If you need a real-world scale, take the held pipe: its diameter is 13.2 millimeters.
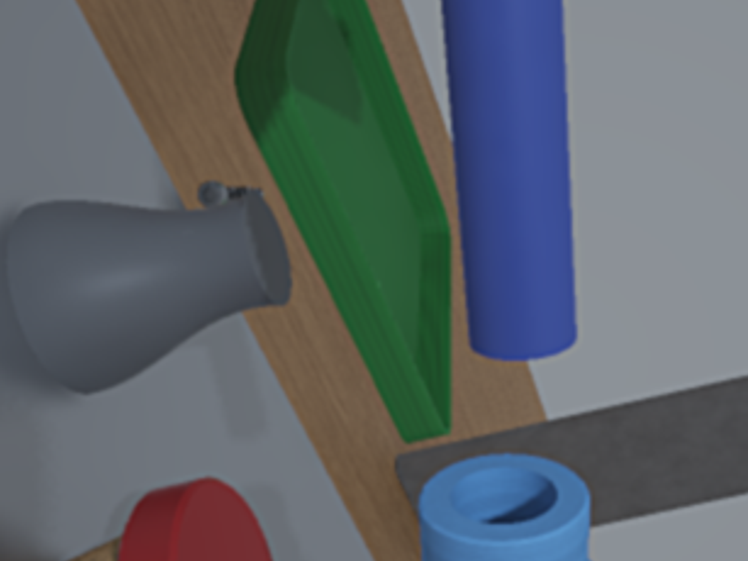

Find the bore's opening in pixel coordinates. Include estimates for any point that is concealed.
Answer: [504, 494]
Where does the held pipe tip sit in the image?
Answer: [523, 339]
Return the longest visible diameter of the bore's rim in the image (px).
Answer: 108
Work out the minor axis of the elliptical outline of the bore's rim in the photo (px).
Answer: 57
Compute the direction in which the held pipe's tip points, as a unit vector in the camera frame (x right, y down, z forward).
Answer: [0.04, 0.92, 0.40]
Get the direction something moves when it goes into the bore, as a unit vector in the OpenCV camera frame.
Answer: [0.00, 0.91, 0.42]
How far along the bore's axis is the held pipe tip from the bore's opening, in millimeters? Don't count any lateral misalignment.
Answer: 19.1 mm
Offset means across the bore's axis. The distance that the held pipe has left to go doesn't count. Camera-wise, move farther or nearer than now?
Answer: Nearer
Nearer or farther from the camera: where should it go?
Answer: nearer
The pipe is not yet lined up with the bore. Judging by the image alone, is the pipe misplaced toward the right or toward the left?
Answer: Toward the right
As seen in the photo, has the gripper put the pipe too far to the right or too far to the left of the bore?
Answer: It has put it too far to the right.
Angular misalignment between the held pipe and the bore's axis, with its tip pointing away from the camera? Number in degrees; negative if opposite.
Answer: -1.4
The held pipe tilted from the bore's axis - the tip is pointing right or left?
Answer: right
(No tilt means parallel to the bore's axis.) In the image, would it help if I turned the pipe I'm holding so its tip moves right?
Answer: No
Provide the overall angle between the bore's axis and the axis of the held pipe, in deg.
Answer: 2.8
